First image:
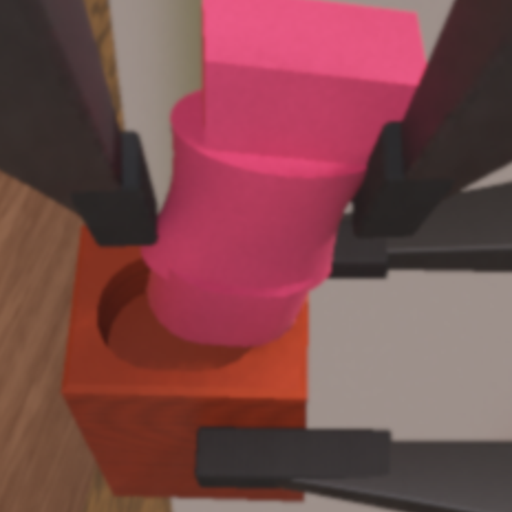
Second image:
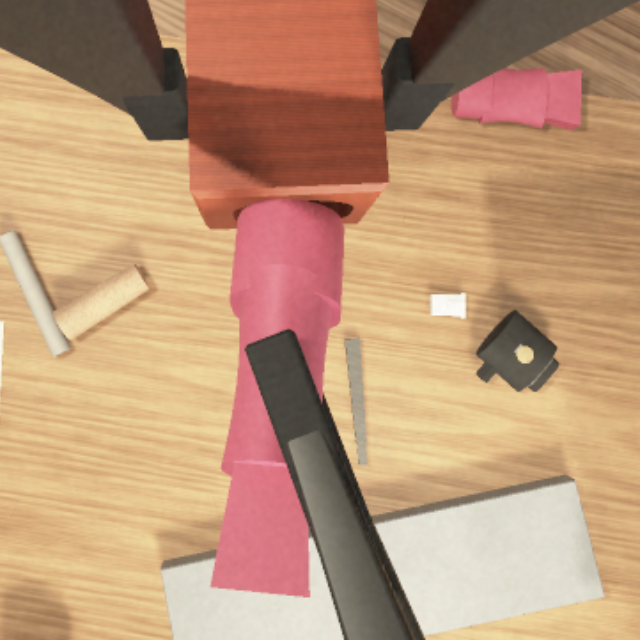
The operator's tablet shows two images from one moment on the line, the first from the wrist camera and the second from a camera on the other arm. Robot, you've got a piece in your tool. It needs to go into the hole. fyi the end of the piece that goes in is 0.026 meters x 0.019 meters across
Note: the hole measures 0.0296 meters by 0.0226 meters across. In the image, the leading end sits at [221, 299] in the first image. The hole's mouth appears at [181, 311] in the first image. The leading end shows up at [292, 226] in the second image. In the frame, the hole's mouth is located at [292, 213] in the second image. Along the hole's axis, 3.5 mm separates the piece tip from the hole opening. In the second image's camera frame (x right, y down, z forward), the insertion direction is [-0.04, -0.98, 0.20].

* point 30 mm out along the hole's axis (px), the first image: [162, 220]
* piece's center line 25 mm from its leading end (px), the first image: [253, 209]
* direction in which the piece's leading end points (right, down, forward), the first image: [-0.19, 0.52, 0.84]
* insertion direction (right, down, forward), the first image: [0.06, 0.42, 0.90]
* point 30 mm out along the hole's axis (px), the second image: [300, 375]
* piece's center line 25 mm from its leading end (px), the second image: [281, 363]
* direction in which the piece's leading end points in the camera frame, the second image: [0.09, -0.90, 0.43]
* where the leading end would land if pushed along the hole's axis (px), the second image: [291, 207]
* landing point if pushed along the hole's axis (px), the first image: [223, 309]
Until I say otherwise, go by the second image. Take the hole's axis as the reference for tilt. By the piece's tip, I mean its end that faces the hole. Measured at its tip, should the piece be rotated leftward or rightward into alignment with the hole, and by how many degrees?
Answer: Leftward, 7°
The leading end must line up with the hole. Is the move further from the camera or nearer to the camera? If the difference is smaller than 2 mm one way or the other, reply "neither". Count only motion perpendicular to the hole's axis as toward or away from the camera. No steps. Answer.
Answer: further
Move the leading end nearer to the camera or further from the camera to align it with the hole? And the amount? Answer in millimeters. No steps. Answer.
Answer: 7 mm further
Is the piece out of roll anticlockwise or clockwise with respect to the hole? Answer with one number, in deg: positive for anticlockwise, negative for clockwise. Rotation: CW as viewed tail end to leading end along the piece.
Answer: 5
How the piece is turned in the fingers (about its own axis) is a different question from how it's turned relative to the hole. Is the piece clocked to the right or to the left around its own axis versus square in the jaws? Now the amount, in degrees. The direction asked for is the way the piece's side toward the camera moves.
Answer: 0 degrees
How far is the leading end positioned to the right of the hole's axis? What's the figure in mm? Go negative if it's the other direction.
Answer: 0
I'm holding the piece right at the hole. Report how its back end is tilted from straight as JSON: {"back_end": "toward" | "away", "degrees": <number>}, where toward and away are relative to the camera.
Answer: {"back_end": "toward", "degrees": 15}
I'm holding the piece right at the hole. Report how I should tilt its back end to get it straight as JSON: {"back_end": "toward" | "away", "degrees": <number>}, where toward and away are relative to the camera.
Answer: {"back_end": "away", "degrees": 15}
